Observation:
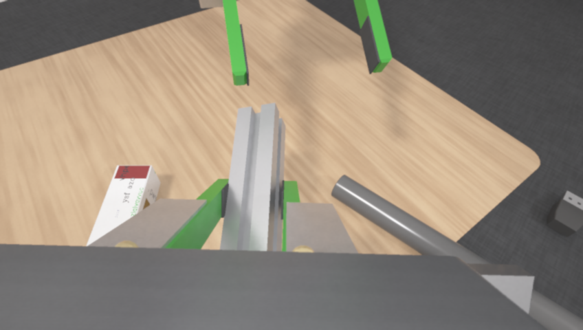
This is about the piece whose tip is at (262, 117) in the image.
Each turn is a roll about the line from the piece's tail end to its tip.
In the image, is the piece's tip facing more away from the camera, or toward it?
away
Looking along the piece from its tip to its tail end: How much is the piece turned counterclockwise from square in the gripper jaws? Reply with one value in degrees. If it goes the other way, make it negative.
-16
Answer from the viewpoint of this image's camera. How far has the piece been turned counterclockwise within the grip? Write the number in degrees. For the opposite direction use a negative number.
16
